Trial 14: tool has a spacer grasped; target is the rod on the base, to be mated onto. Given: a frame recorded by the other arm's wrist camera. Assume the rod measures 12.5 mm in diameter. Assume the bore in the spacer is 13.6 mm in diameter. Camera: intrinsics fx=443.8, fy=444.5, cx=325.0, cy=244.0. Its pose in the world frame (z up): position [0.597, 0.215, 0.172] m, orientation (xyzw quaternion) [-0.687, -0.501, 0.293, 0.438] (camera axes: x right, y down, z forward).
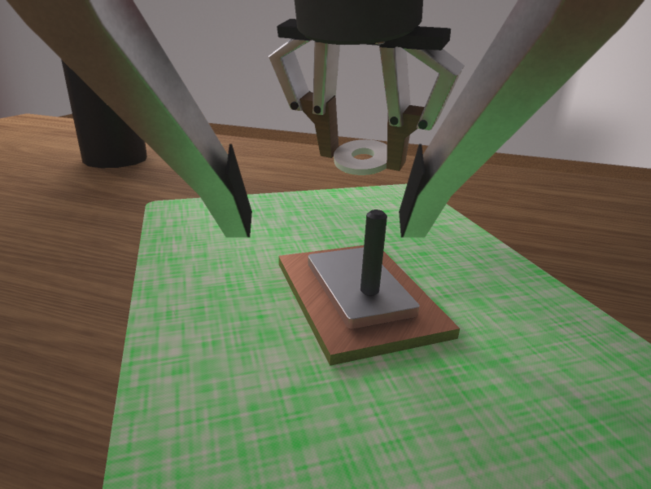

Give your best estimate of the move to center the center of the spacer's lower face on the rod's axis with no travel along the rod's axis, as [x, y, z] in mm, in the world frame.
[15.0, 4.9, 0.0]
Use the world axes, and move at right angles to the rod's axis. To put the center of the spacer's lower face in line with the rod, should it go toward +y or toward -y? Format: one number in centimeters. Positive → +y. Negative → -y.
0.5
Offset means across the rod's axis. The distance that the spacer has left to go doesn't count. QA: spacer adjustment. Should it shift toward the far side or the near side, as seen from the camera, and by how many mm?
Near side, 11 mm
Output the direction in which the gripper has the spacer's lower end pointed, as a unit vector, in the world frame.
[-0.20, 0.18, -0.96]
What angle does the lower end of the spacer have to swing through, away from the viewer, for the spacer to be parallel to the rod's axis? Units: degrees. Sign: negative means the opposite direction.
-15
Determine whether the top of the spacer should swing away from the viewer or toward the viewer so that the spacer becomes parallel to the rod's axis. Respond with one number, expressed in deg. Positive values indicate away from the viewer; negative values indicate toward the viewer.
15
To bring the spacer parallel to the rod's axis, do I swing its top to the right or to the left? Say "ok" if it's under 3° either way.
right
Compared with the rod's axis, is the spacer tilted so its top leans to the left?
yes
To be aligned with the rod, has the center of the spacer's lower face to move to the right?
yes
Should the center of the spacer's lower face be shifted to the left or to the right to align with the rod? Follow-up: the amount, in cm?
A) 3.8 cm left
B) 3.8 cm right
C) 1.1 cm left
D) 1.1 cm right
D
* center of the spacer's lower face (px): [363, 159]
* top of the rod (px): [377, 212]
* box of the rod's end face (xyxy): [370, 209, 384, 214]
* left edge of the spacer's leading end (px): [334, 159]
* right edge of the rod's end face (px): [384, 212]
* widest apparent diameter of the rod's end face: 14 px
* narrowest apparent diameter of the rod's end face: 5 px
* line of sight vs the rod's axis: 68°
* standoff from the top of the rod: 2.8 cm
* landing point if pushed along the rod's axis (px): [359, 204]
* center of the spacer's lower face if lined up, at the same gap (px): [381, 166]
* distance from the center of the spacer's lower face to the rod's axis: 1.6 cm
